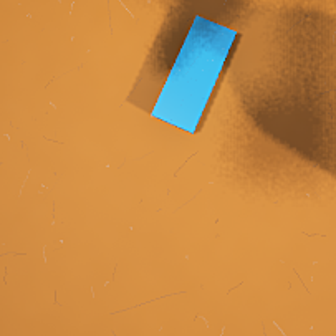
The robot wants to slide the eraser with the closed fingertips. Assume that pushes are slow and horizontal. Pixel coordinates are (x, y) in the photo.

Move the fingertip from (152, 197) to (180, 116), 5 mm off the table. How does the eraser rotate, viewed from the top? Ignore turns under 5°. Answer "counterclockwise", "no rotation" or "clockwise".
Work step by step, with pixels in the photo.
In the photo, it goes mostly up.
The center of mass is at (194, 74).
The push's line passes through the center of mass.
Pushing up, through the center of mass, slides it with almost no turn.
Answer: no rotation
